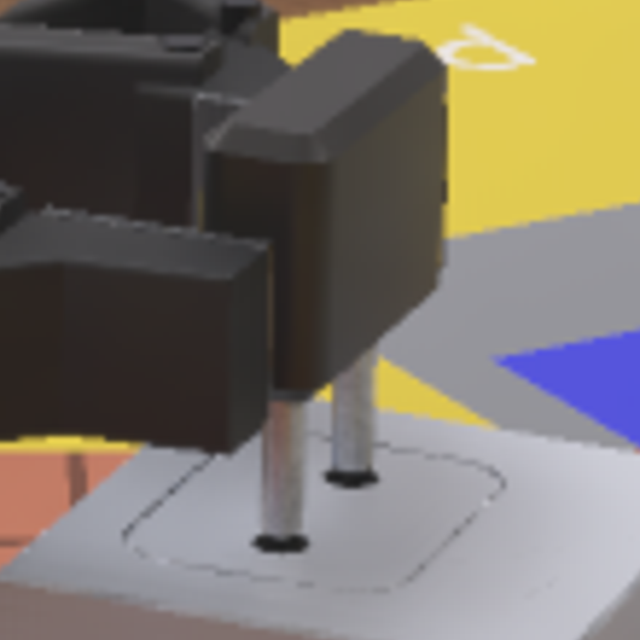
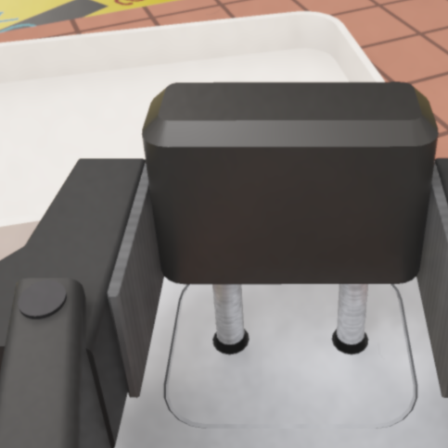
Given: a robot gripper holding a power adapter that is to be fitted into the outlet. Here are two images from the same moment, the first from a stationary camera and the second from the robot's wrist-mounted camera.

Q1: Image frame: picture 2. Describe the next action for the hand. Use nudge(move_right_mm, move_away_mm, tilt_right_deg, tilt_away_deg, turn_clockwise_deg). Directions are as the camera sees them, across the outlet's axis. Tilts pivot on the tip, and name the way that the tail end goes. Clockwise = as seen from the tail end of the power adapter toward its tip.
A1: nudge(0.0, 0.0, 0, 0, 0)

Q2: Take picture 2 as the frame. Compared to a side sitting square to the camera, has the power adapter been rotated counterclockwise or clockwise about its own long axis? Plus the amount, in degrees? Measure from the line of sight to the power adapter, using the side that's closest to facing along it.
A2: 0°
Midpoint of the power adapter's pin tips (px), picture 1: (316, 500)
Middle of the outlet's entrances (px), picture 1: (316, 509)
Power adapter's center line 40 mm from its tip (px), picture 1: (326, 119)
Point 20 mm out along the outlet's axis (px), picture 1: (321, 321)
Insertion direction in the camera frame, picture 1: [-0.04, 0.91, 0.42]
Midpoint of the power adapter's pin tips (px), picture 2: (290, 334)
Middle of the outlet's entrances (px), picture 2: (290, 339)
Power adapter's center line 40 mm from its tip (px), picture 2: (289, 126)
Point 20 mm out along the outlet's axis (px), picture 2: (290, 247)
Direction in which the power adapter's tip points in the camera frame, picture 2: [0.00, 0.84, 0.53]
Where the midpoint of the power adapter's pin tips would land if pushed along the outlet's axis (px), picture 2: (290, 339)
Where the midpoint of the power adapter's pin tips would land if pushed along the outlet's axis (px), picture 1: (316, 509)
